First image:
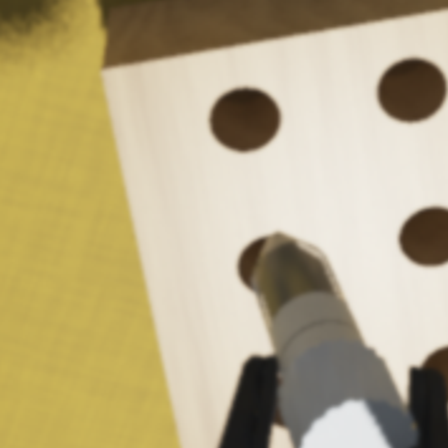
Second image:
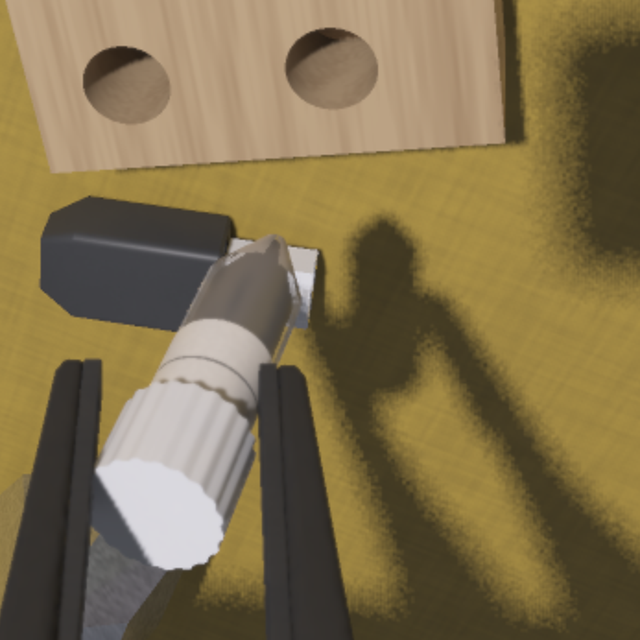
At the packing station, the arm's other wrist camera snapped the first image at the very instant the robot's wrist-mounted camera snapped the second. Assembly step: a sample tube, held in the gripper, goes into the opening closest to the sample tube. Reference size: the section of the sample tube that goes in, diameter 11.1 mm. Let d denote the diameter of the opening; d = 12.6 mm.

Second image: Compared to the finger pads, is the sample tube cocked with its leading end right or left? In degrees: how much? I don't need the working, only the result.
Right, 16°

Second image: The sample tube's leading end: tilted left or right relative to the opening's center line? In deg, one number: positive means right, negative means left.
+8

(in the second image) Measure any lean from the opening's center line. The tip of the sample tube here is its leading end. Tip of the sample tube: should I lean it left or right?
Left.

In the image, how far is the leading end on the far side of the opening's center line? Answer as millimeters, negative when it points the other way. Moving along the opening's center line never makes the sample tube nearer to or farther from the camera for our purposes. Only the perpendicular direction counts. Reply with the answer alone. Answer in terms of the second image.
+1.2

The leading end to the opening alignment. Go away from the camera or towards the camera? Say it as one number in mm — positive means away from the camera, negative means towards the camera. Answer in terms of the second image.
-1.2
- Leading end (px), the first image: (277, 239)
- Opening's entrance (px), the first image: (245, 119)
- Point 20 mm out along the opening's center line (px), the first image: (250, 176)
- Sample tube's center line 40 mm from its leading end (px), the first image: (346, 419)
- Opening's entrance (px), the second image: (331, 69)
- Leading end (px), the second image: (275, 243)
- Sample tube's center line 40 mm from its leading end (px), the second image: (170, 474)
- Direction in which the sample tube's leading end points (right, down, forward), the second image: [0.32, -0.55, 0.77]
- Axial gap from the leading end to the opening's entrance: 40.3 mm
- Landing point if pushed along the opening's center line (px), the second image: (309, 73)
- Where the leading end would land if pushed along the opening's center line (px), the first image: (262, 115)

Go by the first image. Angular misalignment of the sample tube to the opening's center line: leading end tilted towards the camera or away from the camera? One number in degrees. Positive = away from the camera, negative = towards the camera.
-1

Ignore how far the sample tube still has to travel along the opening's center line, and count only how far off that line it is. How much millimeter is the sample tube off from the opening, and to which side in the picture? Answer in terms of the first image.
2.9 mm to the right

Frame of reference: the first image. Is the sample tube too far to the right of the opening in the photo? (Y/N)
Y
